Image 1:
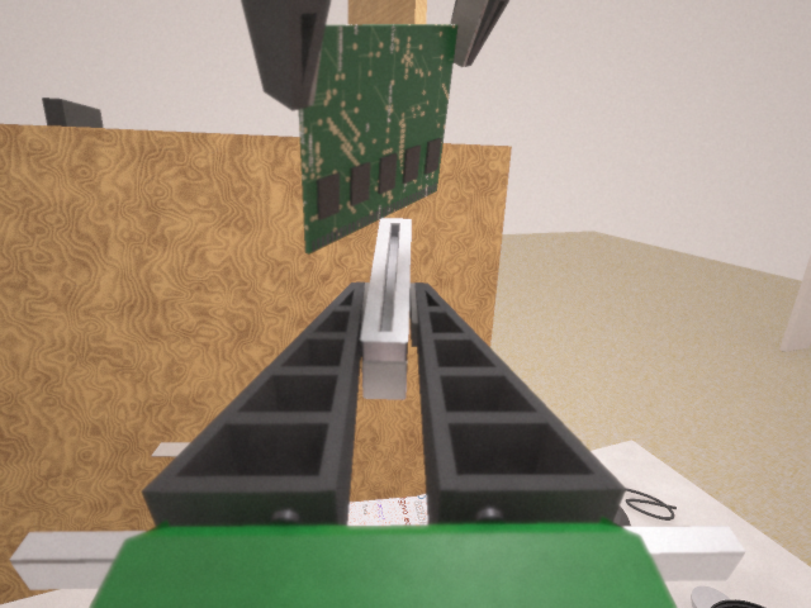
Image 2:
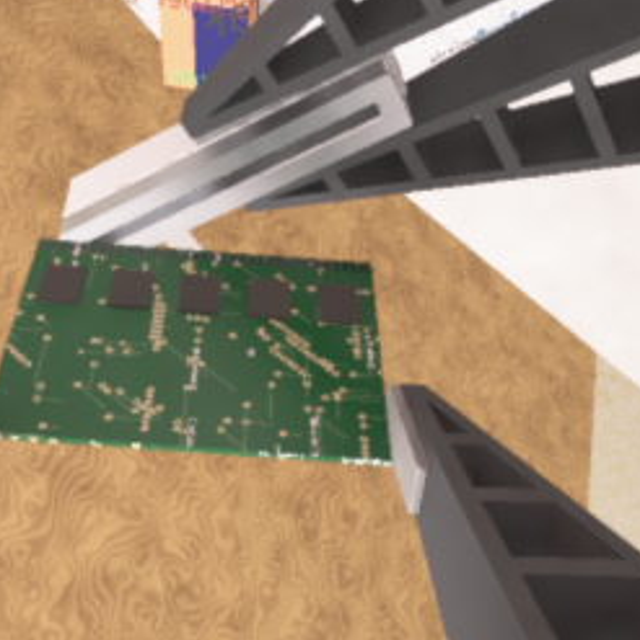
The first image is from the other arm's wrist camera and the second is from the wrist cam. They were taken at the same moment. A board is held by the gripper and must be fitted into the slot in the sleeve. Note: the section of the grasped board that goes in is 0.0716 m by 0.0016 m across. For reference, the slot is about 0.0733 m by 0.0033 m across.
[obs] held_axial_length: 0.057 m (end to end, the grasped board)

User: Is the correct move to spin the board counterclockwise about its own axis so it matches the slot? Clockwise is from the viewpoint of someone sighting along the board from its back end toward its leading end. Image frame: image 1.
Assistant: Yes
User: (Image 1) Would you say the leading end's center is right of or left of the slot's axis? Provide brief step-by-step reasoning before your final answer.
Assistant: Leading end at (381, 217), slot at (391, 267)
Gap along the axis ≈ 15.6 mm
Pushed straight in, it lands at (381, 257)
Its miss has a component of 9.7 px left
Scale that way ≈ 2.79 px/mm
Offset = 9.7 / 2.79 = 3.5 mm
=> Left
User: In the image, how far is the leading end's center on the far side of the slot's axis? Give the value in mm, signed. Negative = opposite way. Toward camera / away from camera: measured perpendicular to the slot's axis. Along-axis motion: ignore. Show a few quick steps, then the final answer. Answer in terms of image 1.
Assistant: Image 1: leading end at (381, 217), slot at (391, 267)
Image 2: leading end at (205, 252), slot at (225, 184)
Let g be the gap along the axis, d the offset away from image 1's camera, and s the offset to the right in image 1
s ≈ -3.5 mm
In image 1 it looks 17.0 mm out along the axis: 0.87 g + 0.5 d + 0.01 s = 17.0
In image 2 it looks -3.8 mm across the axis (right is positive): -0.82 d - 0.58 s = -3.8
Solving: g = 15.5 mm, d = 7.1 mm
=> 7.1
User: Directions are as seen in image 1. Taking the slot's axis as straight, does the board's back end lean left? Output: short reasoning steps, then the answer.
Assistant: Leading end at (381, 217)
50 mm back along its center line: (390, 55)
If it were straight, that would be at (380, 54)
The difference has a component of 10.6 px right
At about 3.52 px/mm, that's 10.6 / 3.52 = 3.0 mm
Its back end leans asin(3.0 / 50) = 3° that way, so its leading end points left
=> No
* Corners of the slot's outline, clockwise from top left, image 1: (391, 223), (399, 223), (390, 330), (379, 330)
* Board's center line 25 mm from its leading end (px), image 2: (198, 328)
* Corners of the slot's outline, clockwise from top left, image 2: (87, 243), (375, 104), (381, 116), (95, 253)
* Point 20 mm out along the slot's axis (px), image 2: (223, 240)
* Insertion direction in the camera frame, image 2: [0.01, -0.75, 0.66]
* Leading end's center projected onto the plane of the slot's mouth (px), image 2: (208, 209)
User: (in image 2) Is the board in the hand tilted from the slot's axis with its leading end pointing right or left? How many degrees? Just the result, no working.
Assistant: 2° right
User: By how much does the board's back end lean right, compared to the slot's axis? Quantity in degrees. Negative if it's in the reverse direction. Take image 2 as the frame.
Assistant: -2
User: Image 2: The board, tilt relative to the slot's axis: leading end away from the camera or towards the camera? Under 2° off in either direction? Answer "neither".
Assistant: Away
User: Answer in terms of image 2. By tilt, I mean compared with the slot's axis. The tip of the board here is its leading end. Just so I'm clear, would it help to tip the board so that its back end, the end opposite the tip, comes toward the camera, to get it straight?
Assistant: No
